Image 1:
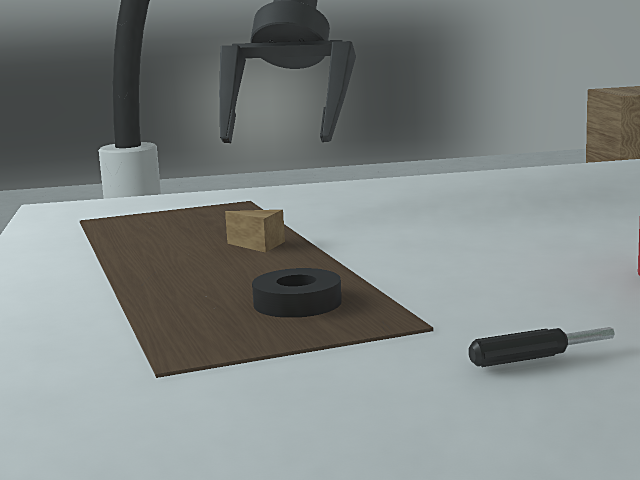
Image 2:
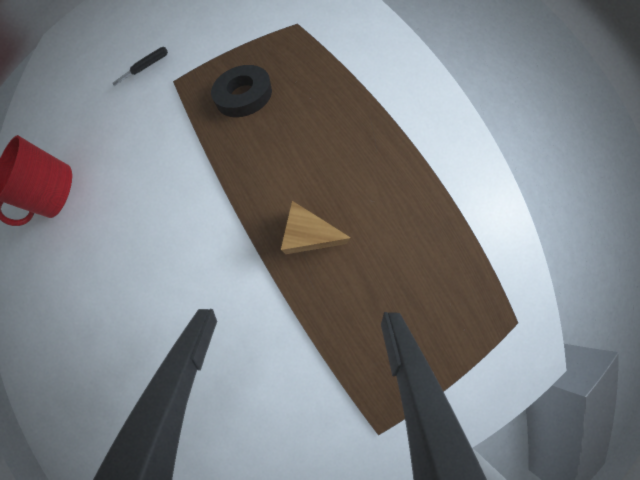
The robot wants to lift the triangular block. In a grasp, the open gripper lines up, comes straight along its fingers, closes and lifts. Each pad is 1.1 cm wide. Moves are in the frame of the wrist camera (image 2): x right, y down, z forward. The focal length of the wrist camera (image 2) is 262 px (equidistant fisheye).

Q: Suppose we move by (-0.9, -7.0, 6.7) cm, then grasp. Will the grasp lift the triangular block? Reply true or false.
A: false
